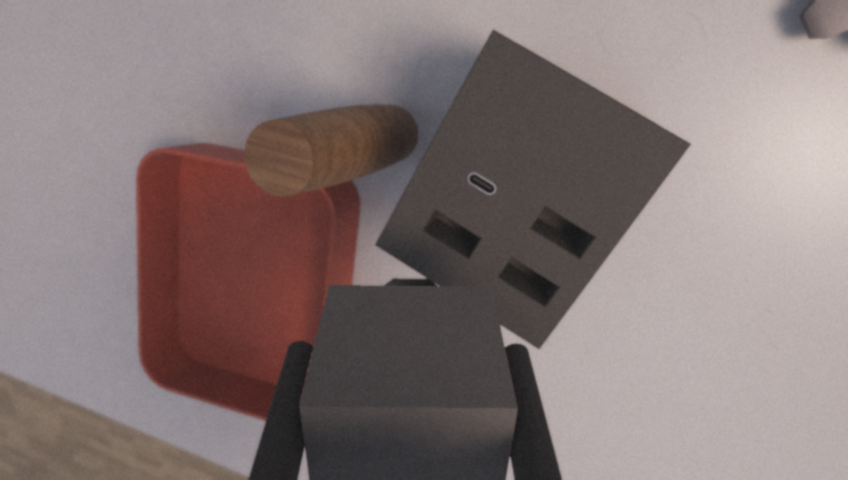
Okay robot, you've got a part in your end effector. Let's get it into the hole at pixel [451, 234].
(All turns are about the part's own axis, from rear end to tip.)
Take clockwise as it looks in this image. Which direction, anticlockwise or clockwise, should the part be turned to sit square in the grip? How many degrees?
0°

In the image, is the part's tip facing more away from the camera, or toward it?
Away
